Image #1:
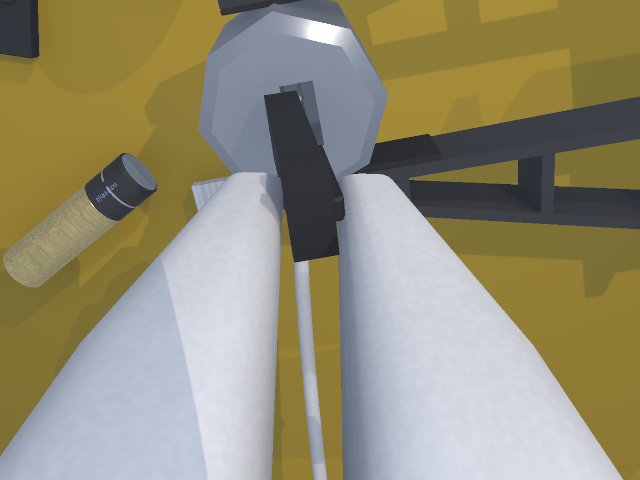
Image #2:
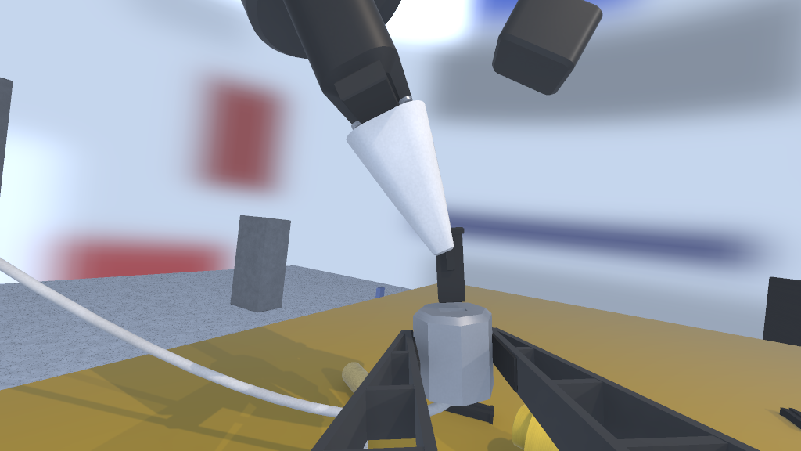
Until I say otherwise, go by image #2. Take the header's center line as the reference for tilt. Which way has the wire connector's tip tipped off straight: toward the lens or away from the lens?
Away from the lens, by 6°.
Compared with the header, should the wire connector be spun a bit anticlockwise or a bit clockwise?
anticlockwise
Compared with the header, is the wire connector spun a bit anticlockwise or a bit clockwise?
clockwise
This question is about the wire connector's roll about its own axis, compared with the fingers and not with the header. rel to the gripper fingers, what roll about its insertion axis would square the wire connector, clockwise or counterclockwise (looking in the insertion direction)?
clockwise
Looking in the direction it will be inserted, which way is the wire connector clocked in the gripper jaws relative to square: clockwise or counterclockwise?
Counterclockwise
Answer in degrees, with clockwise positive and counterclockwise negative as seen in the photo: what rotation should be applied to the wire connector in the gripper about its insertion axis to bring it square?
+7°
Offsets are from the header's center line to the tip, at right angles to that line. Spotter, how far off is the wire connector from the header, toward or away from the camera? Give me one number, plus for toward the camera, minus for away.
-2.8 mm
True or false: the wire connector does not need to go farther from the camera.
True
